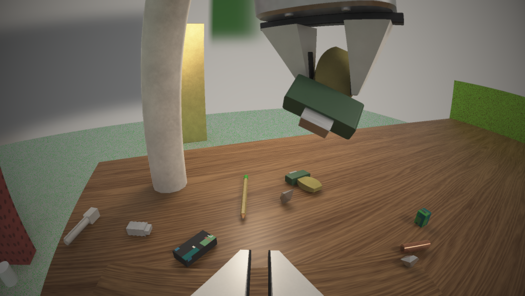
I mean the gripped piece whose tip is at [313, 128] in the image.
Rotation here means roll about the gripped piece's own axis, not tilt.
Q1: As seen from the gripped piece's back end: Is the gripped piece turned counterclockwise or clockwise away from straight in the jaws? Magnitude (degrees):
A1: counterclockwise, 27°
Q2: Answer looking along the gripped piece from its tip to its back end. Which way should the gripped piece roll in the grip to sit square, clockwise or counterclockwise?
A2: counterclockwise
